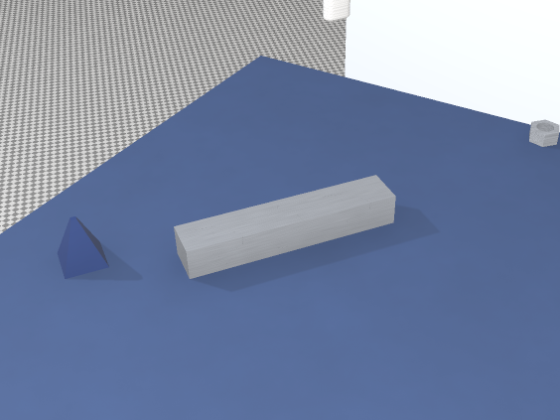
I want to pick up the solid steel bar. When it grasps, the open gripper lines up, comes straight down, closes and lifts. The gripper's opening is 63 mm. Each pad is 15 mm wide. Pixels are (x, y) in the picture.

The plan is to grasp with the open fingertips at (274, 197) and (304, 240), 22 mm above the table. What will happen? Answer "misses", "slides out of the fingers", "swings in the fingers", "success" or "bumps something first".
success
